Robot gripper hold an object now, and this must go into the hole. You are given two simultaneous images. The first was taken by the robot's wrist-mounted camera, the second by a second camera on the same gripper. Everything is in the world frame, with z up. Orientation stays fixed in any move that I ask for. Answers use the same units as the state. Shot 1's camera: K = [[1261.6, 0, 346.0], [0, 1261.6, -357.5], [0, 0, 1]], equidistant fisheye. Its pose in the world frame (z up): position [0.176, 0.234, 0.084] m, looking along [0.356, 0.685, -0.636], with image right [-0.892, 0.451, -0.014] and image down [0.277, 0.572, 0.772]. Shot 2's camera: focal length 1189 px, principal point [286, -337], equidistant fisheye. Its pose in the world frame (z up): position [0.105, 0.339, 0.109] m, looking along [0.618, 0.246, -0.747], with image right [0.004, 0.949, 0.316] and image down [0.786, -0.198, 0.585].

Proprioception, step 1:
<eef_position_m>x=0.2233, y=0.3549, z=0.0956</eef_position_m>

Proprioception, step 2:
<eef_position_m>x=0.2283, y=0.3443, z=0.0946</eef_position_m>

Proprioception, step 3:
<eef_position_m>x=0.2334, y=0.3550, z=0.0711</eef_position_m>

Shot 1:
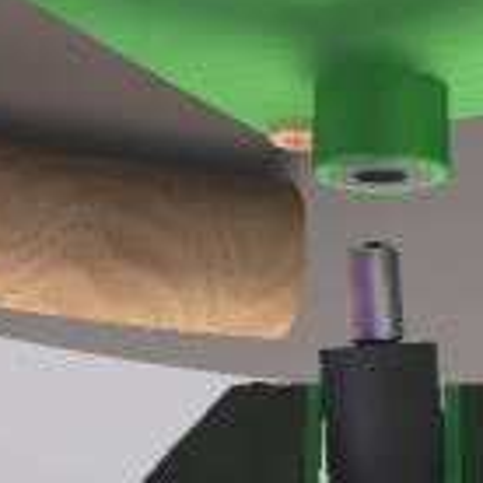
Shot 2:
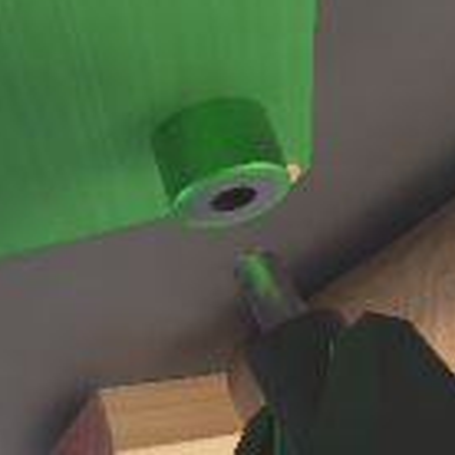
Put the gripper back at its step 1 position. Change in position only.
x=-0.0101, y=-0.0001, z=0.0245
